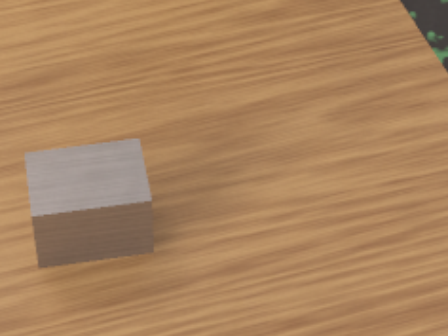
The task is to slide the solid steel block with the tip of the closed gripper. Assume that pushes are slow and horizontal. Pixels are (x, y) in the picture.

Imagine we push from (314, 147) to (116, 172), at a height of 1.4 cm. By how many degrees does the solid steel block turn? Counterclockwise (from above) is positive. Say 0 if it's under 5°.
10

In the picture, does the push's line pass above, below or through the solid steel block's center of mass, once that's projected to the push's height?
Above it

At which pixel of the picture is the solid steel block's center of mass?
(89, 202)

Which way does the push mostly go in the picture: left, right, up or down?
left
